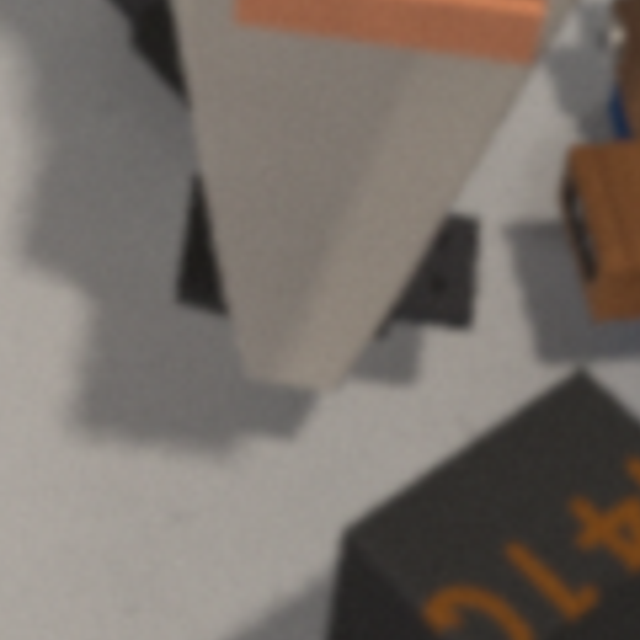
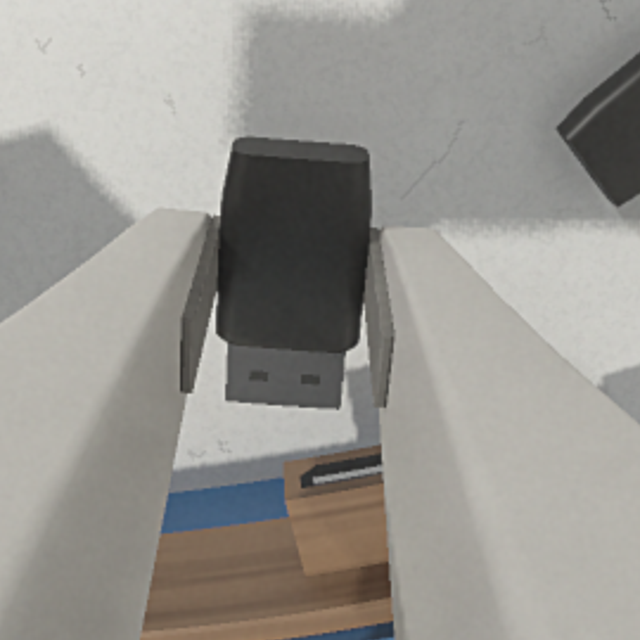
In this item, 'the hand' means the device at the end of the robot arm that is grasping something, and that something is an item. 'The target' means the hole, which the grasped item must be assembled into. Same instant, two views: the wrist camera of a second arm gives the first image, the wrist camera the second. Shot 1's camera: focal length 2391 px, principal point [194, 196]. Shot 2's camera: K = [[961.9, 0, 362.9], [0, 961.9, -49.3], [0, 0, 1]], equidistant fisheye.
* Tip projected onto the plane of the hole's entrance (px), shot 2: [304, 484]
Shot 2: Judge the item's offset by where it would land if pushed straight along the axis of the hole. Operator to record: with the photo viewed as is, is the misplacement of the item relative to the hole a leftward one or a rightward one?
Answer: Leftward
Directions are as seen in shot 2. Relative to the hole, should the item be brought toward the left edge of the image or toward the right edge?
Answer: It should be brought toward the right edge.
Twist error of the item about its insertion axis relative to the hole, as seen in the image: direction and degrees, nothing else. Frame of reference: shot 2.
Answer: clockwise 4°
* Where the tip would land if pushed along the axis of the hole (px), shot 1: [596, 269]
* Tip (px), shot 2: [283, 397]
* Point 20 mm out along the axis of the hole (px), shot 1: [409, 246]
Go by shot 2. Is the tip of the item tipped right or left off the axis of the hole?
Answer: Left
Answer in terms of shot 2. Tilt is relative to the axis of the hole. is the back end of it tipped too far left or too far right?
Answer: right
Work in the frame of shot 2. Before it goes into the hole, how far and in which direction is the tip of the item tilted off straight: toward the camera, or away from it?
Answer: 3° away from the camera
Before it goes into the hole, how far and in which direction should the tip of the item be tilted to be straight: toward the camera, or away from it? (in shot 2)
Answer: 3° toward the camera
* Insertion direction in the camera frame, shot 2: [0.16, 0.98, 0.08]
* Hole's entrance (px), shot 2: [354, 468]
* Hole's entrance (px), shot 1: [580, 233]
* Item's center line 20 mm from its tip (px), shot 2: [293, 253]
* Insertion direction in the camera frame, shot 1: [0.99, -0.07, 0.10]
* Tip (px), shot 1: [475, 278]
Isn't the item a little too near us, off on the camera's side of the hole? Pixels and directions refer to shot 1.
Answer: Yes
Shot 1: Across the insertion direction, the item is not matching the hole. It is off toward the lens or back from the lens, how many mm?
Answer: Toward the lens, 6 mm.
